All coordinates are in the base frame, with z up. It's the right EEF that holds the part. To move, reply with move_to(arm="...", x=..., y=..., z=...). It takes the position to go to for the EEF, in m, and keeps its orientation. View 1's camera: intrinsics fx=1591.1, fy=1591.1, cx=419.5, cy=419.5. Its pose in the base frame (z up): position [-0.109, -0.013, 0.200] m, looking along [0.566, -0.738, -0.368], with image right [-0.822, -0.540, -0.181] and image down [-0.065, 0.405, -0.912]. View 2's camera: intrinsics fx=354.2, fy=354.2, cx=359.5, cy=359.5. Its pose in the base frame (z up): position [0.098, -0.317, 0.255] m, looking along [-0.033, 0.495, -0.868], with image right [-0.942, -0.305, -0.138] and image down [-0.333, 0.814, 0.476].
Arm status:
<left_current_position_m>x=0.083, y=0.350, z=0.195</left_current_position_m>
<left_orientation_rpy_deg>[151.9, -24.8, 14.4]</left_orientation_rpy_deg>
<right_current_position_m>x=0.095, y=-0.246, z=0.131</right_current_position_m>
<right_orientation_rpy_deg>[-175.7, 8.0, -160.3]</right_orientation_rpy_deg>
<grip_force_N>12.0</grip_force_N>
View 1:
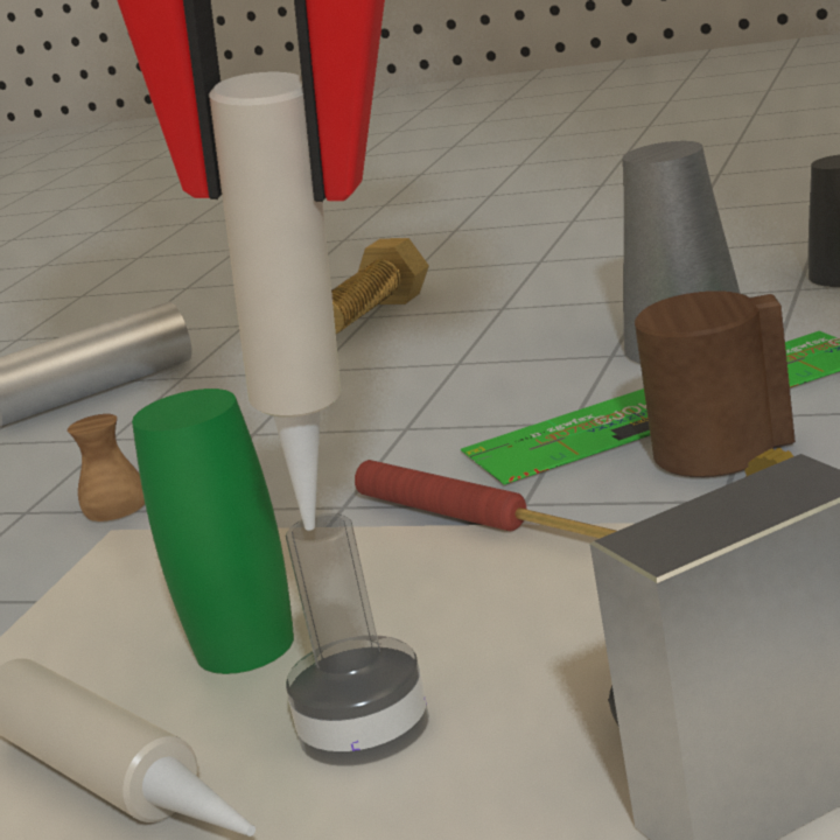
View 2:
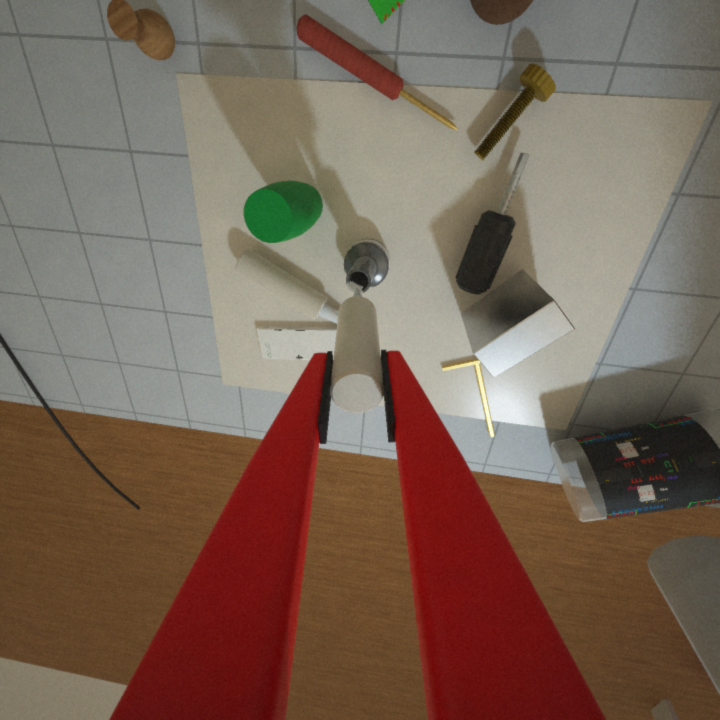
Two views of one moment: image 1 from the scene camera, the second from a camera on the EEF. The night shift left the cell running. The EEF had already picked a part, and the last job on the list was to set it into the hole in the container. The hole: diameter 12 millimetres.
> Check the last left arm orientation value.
[151.9, -24.8, 14.4]
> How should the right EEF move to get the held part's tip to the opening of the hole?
move_to(arm="right", x=0.096, y=-0.250, z=0.129)
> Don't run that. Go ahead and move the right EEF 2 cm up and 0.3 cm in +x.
move_to(arm="right", x=0.098, y=-0.246, z=0.151)
